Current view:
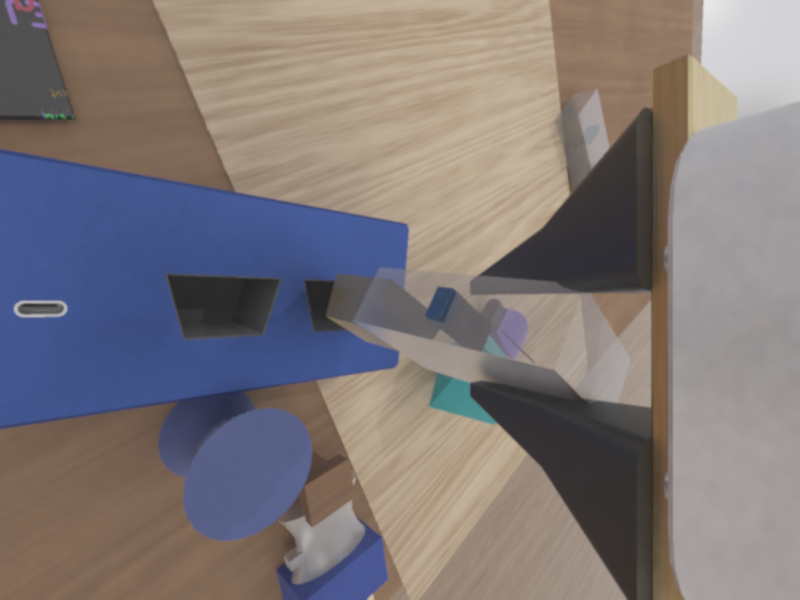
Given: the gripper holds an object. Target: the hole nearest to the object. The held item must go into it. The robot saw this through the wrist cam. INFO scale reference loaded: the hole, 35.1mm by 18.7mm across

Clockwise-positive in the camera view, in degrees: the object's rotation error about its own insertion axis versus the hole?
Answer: 28°
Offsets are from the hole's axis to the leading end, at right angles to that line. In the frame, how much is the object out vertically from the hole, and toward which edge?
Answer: 1 mm, toward the bottom edge
